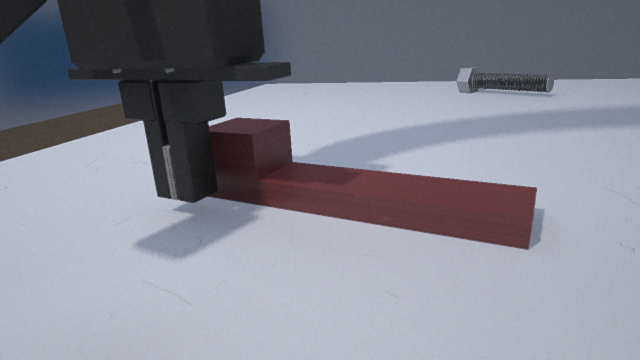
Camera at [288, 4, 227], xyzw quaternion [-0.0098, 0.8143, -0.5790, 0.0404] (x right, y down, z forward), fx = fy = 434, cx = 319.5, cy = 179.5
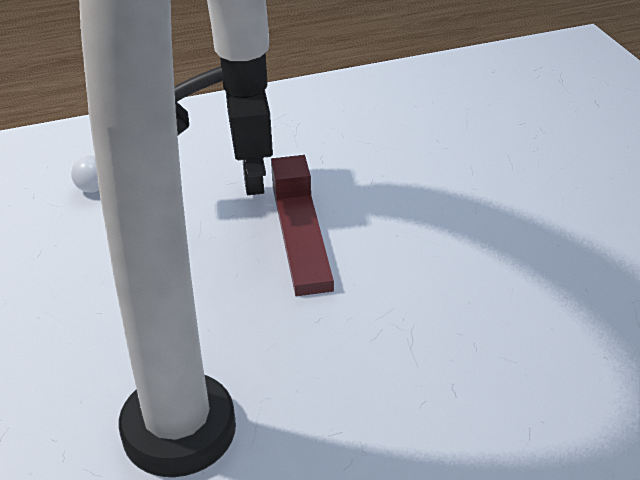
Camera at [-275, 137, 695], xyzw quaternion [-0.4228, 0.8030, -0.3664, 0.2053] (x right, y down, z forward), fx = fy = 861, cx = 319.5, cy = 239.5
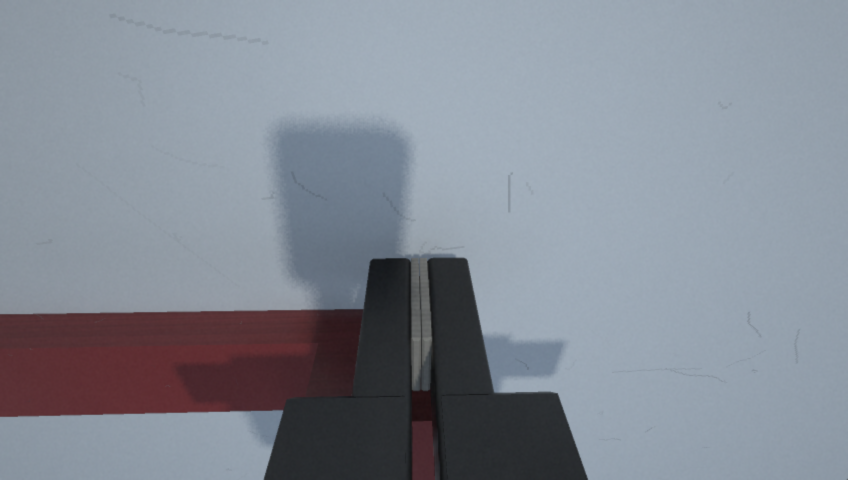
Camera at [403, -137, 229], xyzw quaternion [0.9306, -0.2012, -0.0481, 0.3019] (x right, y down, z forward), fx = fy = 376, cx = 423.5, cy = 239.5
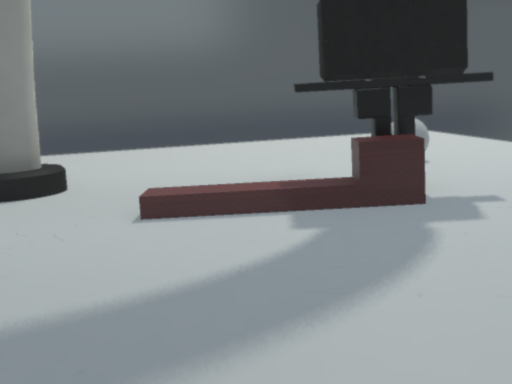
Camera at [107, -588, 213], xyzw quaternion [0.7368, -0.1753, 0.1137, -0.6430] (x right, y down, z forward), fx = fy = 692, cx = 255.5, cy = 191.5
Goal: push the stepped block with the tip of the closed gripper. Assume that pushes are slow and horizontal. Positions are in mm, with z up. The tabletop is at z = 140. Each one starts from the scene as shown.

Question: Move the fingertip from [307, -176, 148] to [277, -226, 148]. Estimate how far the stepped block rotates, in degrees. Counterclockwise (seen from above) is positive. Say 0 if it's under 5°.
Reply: 36

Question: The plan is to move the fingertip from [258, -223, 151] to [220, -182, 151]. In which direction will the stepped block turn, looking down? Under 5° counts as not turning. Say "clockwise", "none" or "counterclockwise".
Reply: clockwise

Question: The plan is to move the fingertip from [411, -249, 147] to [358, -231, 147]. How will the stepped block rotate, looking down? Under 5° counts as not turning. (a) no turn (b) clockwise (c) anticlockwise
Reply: a

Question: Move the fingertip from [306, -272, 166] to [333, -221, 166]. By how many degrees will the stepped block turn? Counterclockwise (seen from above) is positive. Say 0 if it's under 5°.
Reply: 20
